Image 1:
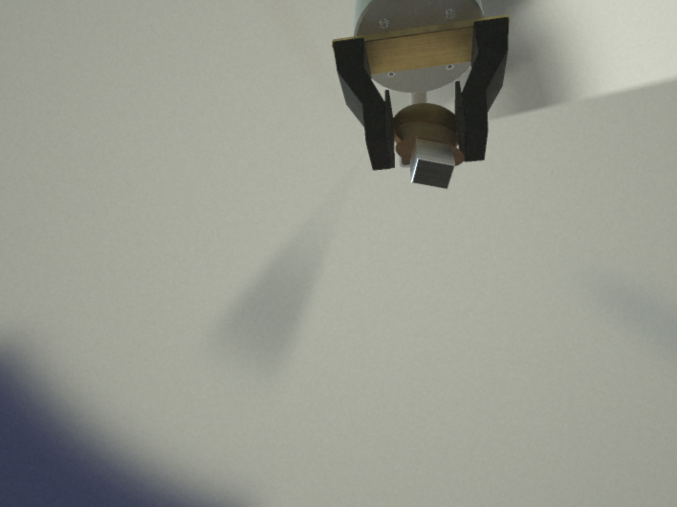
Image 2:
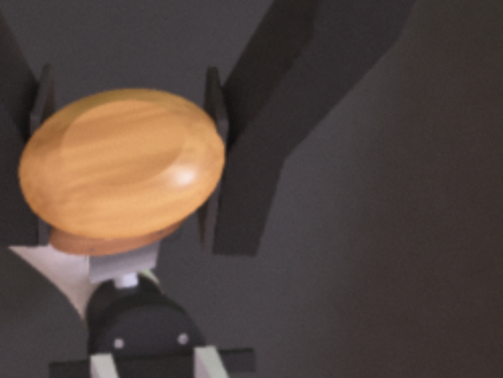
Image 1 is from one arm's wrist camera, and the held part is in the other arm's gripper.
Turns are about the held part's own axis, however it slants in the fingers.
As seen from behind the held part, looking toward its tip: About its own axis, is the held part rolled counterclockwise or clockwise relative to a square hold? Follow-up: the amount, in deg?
Counterclockwise, 18°
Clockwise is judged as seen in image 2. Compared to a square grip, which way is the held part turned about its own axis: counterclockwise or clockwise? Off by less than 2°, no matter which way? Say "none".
Counterclockwise
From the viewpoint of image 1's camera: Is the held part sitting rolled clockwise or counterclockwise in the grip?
Clockwise
